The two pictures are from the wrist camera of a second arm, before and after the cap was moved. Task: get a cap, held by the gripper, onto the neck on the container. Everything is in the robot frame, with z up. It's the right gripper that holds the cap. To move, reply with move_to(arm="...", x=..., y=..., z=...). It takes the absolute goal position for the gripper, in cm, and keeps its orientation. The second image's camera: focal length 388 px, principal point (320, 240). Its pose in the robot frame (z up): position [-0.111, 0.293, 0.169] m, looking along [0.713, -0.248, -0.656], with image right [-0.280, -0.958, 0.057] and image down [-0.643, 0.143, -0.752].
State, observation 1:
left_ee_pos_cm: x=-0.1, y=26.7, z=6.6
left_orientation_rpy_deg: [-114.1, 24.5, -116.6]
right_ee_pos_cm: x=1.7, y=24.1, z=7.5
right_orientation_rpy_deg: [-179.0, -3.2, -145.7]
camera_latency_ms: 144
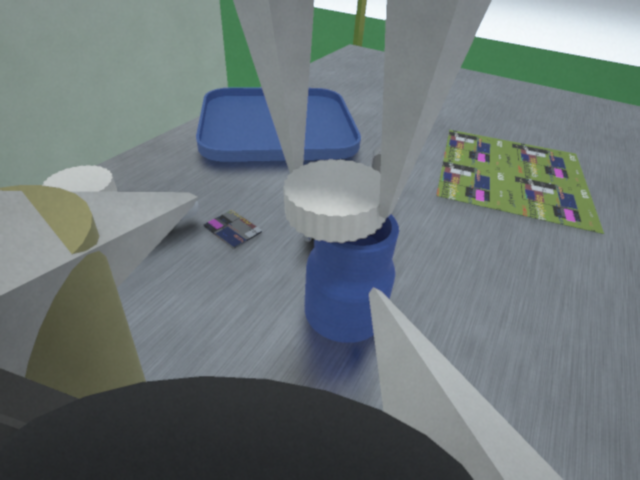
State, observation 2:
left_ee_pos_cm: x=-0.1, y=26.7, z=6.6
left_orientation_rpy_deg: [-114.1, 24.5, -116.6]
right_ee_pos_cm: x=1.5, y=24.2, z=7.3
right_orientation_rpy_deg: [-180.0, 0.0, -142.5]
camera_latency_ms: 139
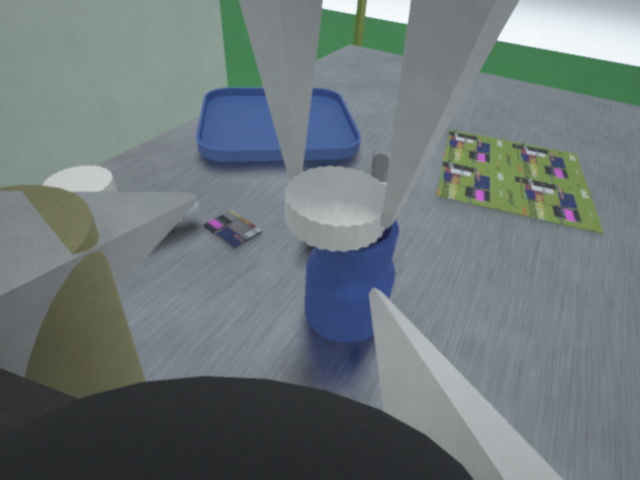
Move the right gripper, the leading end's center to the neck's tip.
move_to(arm="right", x=1.5, y=23.1, z=6.8)

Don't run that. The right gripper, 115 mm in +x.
move_to(arm="right", x=13.0, y=24.2, z=7.3)
